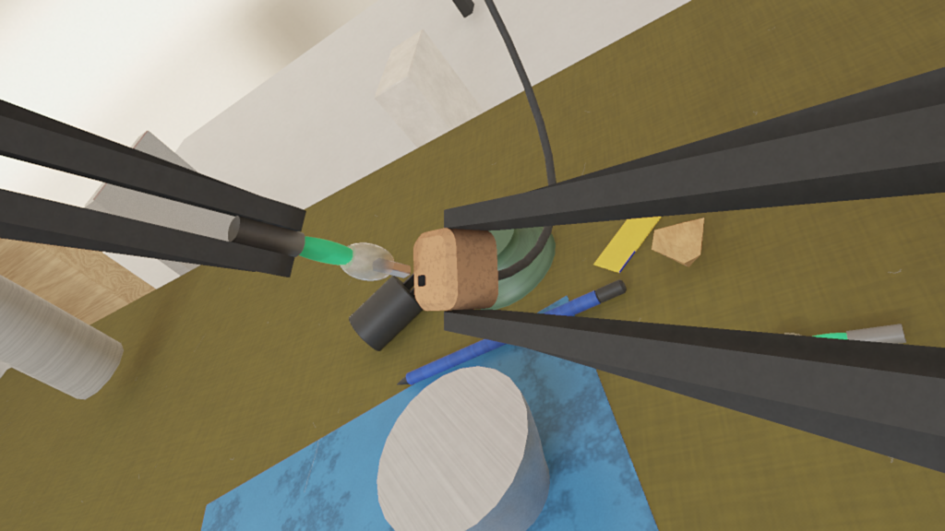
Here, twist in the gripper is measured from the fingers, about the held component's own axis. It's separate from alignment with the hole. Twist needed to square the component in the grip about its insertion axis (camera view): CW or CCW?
CW
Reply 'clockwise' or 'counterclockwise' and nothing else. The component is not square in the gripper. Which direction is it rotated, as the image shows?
counterclockwise
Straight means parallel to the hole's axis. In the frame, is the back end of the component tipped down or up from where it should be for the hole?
up
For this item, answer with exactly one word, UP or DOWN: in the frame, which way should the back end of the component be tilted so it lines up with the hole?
DOWN
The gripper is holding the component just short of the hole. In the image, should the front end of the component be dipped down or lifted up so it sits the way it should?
up
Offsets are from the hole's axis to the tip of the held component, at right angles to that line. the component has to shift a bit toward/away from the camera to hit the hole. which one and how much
toward, 2 mm
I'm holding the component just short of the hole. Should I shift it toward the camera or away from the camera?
I should shift it toward the camera.
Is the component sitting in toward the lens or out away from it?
out
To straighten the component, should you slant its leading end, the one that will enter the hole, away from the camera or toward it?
toward
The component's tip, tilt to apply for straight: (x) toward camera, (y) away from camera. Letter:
x
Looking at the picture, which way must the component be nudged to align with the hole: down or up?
Down
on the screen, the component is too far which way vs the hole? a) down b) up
b
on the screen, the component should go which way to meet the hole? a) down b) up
a
